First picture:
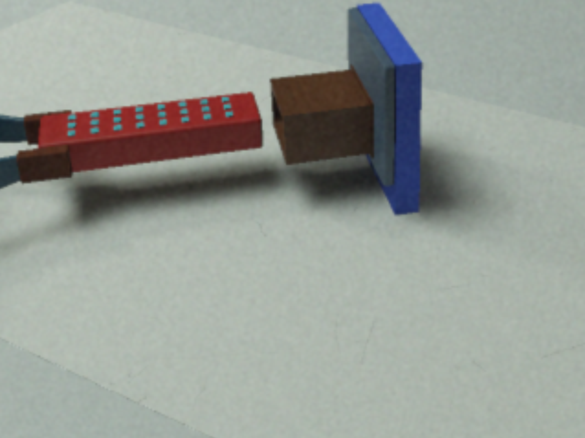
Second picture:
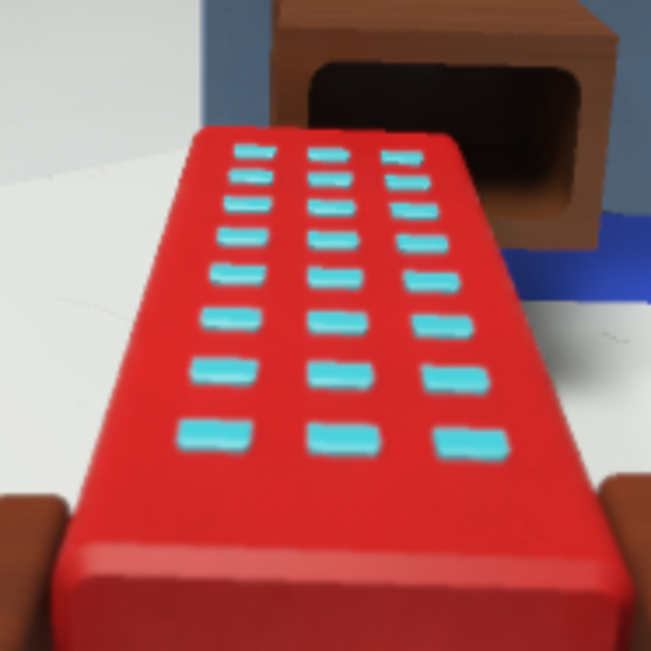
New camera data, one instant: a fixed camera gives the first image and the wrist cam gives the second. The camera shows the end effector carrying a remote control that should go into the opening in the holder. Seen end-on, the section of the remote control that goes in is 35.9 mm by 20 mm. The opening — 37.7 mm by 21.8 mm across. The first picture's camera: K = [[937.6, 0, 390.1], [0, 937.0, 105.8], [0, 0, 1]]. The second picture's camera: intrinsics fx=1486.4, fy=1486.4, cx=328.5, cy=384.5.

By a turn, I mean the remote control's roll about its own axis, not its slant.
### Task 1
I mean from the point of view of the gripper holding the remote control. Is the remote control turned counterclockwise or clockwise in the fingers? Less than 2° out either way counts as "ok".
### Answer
clockwise
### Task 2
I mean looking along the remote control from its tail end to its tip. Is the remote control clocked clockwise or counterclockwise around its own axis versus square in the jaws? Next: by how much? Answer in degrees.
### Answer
clockwise, 4°
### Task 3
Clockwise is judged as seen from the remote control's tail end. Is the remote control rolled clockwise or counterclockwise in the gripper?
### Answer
clockwise
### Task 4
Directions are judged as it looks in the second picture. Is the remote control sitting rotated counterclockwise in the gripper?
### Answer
no
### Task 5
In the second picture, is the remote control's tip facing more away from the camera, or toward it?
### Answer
away
